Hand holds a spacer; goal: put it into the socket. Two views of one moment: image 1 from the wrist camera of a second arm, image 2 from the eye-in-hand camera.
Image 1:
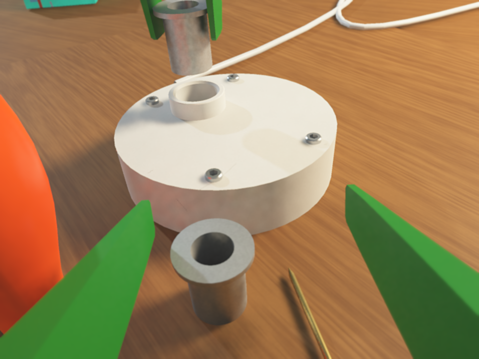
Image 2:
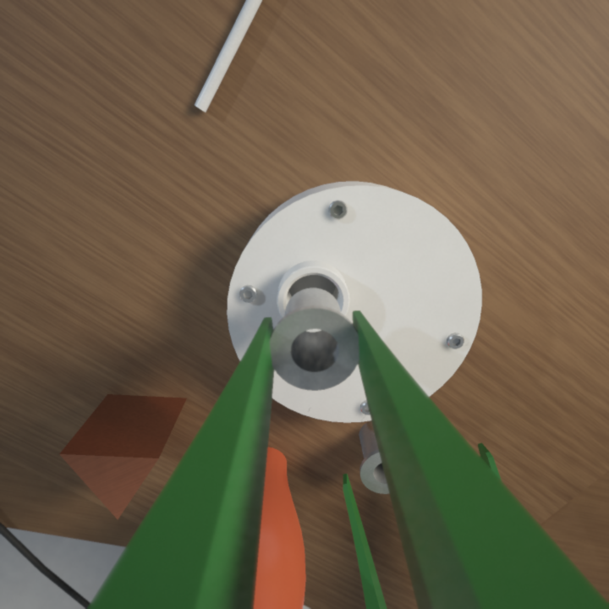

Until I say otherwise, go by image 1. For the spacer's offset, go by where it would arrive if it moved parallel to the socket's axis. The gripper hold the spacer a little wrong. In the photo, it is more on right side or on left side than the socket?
Left side

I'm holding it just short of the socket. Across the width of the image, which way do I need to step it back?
To the right.

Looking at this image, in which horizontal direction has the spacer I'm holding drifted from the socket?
To the left.
